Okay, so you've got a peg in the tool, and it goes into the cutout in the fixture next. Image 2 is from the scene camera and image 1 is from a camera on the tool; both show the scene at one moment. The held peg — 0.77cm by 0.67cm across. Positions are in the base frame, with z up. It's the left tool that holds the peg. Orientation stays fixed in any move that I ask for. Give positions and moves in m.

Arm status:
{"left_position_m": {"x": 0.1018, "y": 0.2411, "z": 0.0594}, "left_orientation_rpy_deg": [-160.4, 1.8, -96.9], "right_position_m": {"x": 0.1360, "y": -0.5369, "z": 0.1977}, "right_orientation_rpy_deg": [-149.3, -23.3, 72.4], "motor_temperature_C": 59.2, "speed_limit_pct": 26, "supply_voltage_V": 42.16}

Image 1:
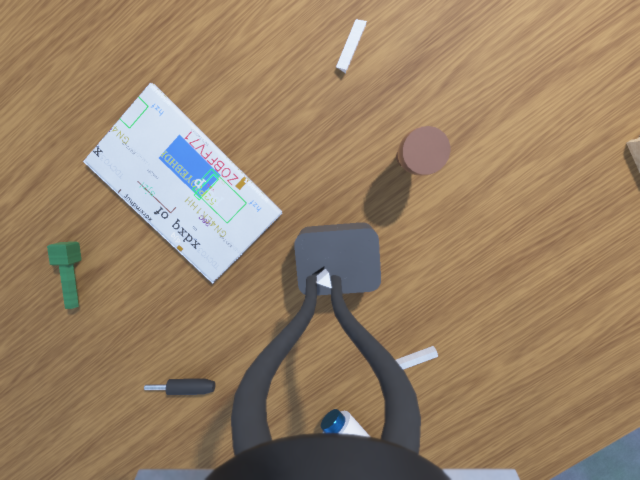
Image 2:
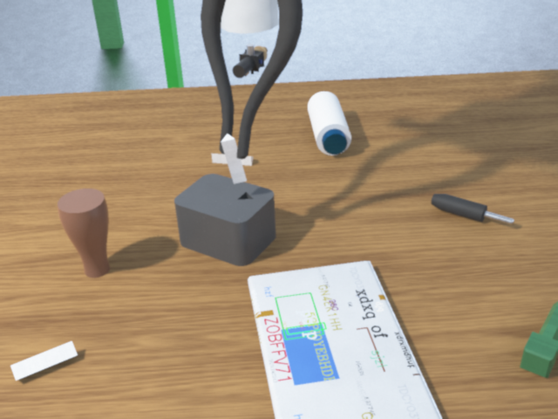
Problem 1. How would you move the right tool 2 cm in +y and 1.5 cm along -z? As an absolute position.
{"x": 0.1360, "y": -0.5169, "z": 0.1827}
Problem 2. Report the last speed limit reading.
26%
